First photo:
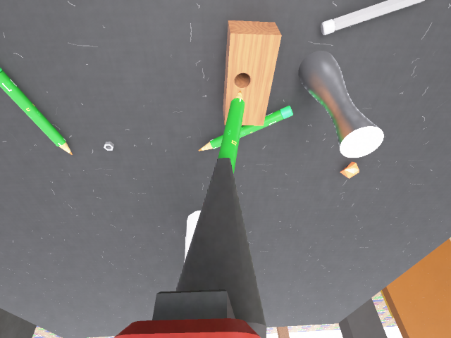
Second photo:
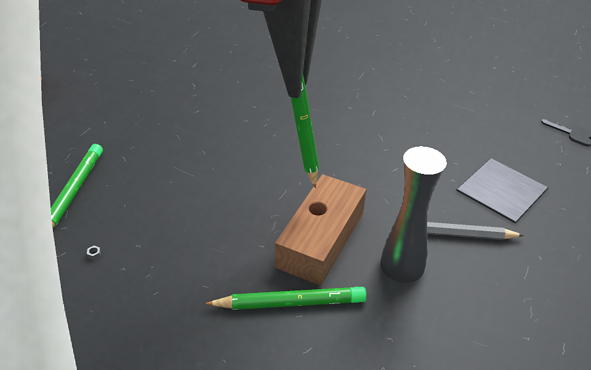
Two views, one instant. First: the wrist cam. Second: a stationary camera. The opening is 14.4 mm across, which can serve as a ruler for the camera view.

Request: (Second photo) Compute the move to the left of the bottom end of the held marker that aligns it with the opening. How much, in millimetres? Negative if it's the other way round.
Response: -3

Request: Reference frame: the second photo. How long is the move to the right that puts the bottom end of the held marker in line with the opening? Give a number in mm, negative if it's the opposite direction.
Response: 3

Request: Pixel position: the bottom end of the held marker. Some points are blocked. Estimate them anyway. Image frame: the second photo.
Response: (315, 187)

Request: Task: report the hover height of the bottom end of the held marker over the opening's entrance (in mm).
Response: 20 mm

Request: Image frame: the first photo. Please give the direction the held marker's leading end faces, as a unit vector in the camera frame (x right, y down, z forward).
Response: [0.14, -0.73, 0.67]

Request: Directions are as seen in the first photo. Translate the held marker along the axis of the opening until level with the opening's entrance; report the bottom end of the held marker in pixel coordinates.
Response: (238, 79)

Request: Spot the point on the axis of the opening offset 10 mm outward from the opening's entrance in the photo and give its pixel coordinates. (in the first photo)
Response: (243, 87)

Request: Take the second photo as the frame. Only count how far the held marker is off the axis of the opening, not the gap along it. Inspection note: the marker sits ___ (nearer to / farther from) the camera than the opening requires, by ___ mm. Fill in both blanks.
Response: Farther from, 3 mm

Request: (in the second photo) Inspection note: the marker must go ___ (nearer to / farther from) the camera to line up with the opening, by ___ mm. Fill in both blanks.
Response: Nearer to, 3 mm

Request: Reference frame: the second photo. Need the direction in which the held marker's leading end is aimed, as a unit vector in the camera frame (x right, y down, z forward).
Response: [0.16, 0.77, 0.61]

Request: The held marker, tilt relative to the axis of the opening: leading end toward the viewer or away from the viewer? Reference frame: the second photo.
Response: Toward

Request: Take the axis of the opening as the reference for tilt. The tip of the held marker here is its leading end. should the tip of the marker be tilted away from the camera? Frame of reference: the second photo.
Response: yes

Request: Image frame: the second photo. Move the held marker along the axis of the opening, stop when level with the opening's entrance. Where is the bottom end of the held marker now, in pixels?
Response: (314, 205)

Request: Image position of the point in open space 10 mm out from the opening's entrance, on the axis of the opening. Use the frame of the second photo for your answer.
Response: (318, 199)

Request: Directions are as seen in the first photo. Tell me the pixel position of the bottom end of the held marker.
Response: (240, 91)

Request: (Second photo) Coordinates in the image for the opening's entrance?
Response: (317, 208)

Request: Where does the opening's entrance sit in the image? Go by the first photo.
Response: (242, 81)

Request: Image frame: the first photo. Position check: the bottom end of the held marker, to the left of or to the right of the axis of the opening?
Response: Left

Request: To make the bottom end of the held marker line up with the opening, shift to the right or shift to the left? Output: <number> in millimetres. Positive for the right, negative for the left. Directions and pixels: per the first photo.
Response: 3
